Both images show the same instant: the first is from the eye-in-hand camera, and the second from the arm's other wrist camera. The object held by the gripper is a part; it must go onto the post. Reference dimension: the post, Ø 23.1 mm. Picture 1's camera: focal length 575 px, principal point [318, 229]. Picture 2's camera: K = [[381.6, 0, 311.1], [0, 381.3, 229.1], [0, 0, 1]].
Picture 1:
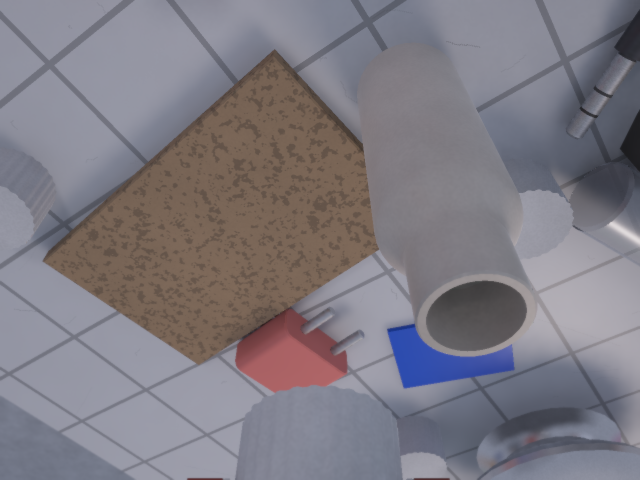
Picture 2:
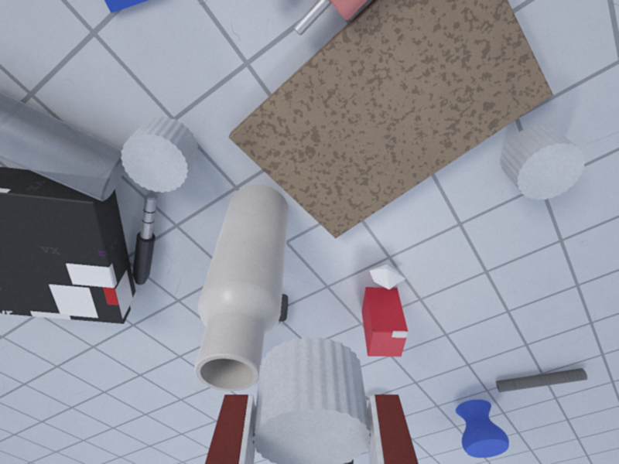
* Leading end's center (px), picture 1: [320, 431]
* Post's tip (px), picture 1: [476, 317]
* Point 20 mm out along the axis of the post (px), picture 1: [502, 406]
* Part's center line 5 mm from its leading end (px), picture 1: [319, 455]
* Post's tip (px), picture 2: [227, 374]
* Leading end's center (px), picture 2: [310, 370]
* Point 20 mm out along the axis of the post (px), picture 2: [215, 432]
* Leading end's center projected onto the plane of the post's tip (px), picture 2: [310, 339]
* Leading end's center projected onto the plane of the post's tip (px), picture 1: [319, 384]
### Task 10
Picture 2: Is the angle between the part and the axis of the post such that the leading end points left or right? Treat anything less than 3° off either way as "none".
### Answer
none
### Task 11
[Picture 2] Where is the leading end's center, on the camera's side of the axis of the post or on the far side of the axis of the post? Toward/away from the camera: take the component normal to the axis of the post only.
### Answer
Camera's side
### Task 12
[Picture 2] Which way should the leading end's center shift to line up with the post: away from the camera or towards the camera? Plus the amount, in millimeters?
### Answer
Away, 24 mm
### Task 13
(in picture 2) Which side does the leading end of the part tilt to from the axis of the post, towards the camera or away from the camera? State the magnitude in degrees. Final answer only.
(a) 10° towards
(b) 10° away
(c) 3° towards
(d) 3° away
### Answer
d
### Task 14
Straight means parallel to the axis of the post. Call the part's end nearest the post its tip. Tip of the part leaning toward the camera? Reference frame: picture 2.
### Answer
No
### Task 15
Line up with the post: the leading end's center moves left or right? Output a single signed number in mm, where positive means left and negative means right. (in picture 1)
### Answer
-33
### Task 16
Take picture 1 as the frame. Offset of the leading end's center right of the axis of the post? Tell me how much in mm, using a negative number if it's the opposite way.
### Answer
-33
